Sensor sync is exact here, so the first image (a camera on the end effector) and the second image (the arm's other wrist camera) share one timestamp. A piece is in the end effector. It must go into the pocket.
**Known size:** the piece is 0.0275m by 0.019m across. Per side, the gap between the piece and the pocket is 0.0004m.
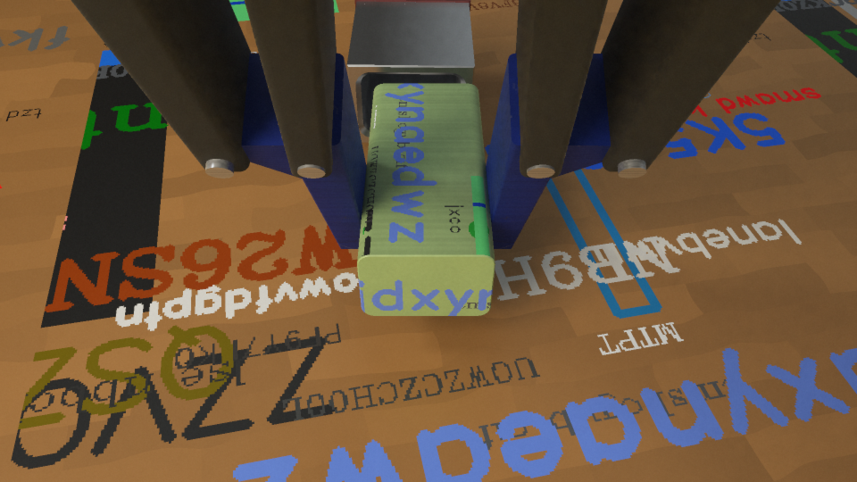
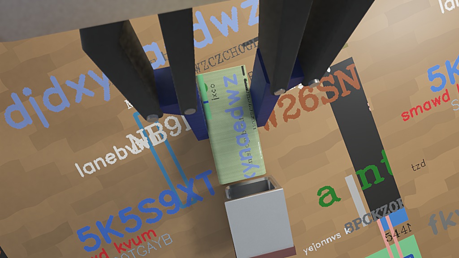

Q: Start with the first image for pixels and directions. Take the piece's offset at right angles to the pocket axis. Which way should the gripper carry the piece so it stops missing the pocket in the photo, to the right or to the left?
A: It should carry it to the left.

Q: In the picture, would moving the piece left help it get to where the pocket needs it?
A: Yes

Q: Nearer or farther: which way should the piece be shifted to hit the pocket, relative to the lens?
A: Farther

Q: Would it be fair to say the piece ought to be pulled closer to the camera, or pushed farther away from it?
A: pushed

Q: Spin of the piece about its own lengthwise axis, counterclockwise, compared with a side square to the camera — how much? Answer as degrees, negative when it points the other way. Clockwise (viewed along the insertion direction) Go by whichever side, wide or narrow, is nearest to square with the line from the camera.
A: 0
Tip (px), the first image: [426, 113]
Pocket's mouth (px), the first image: [411, 106]
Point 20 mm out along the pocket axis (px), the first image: [409, 149]
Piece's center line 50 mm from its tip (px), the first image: [426, 246]
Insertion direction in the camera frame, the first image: [0.00, -0.70, 0.71]
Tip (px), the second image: [241, 174]
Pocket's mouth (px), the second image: [250, 187]
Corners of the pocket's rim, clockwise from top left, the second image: [226, 186], [268, 177], [276, 187], [229, 198]
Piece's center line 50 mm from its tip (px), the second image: [223, 91]
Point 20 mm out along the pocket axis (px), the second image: [243, 156]
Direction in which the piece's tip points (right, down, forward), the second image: [0.20, 0.96, 0.17]
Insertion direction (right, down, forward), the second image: [0.20, 0.96, 0.17]
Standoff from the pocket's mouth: 11.5 mm
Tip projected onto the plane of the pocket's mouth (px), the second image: [244, 192]
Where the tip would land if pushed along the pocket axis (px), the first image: [426, 90]

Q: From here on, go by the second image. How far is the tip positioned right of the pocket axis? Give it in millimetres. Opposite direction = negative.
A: -3.8

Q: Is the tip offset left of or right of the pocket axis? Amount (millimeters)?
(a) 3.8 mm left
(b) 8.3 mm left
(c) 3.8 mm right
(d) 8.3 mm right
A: a
